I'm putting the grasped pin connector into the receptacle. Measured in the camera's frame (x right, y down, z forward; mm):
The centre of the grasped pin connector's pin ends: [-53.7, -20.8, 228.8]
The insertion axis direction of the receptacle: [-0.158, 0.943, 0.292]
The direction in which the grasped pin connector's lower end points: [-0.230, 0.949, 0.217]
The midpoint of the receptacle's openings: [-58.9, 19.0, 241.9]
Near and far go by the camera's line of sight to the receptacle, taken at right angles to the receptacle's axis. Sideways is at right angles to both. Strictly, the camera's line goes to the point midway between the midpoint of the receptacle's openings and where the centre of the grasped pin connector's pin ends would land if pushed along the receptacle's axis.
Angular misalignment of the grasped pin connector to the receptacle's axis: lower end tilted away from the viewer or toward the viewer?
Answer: toward

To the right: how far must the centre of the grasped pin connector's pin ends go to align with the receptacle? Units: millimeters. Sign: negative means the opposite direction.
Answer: 1.6

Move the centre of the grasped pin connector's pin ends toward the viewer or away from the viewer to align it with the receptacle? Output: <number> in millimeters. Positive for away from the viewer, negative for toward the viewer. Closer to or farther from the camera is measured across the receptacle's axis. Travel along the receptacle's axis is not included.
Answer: 0.4

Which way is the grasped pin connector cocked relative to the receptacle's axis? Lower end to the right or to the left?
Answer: left
